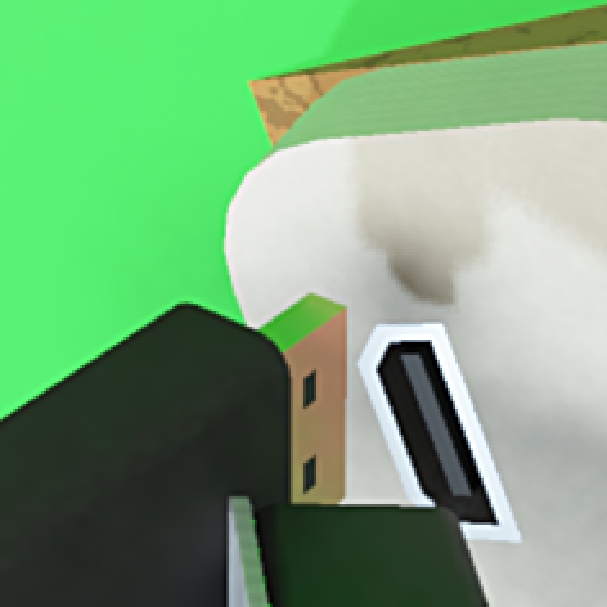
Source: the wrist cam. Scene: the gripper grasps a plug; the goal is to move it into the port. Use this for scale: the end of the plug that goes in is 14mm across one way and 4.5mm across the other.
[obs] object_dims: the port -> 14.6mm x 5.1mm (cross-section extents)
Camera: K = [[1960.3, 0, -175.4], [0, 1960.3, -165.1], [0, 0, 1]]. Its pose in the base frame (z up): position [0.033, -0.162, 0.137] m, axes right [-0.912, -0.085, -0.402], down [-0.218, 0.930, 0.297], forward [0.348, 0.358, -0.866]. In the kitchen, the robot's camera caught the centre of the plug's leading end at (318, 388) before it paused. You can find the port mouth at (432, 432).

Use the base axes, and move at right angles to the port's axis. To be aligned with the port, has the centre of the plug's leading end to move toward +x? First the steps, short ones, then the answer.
Move to the right ≈ 7.3 mm, along [-0.94, 0.29, 0.17]
Move away from the viewer ≈ 8.1 mm, along [0.26, 0.95, -0.18]
x: 7.3 × -0.94 + 8.1 × 0.26 = -4.8 mm
Answer: no

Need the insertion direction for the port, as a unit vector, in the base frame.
[-0.21, -0.12, -0.97]

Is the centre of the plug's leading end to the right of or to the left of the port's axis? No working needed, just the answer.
left

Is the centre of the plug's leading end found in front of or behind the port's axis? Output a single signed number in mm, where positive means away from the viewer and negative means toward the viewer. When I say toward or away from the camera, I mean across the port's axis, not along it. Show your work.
Leading end at (318, 388), port at (432, 432)
Gap along the axis ≈ 11.8 mm
Pushed straight in, it lands at (389, 293)
Its miss has a component of 87.9 px toward the viewer
Scale that way ≈ 10.82 px/mm
Offset = 87.9 / 10.82 = 8.1 mm
Answer: -8.1

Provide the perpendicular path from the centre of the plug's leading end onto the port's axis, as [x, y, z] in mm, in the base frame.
[-4.8, 9.9, -0.2]

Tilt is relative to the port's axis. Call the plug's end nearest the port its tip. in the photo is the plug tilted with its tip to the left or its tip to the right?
right

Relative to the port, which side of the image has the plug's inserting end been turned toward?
Right

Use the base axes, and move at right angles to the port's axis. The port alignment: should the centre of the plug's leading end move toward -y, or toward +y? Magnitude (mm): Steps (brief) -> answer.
Move to the right ≈ 7.3 mm, along [-0.94, 0.29, 0.17]
Move away from the viewer ≈ 8.1 mm, along [0.26, 0.95, -0.18]
y: 7.3 × 0.29 + 8.1 × 0.95 = 9.8 mm
Answer: +y, 9.8 mm

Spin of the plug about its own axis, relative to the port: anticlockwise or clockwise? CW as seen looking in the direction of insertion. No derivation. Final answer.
clockwise

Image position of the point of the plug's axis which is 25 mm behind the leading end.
(62, 580)

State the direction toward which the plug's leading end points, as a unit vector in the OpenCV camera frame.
[0.73, -0.25, 0.63]

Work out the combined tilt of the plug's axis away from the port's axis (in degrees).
11°
